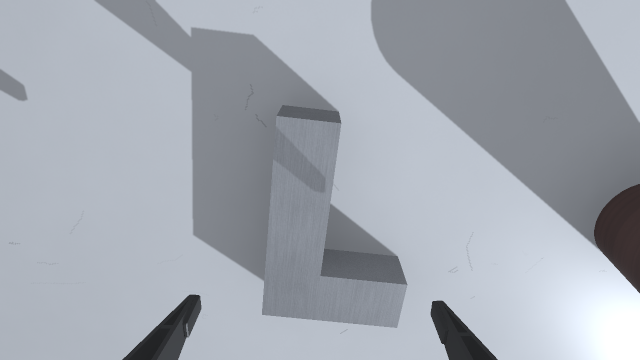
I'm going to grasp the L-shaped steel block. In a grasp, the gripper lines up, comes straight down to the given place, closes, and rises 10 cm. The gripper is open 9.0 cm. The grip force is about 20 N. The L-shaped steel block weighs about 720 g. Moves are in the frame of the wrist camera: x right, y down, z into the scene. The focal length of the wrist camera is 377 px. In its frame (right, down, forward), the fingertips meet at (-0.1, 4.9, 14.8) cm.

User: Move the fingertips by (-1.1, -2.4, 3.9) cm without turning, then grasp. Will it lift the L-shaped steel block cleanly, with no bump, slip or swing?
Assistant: Yes

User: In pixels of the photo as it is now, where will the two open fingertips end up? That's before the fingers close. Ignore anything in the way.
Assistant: (204, 226) and (385, 231)

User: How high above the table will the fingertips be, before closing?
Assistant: 0.9 cm
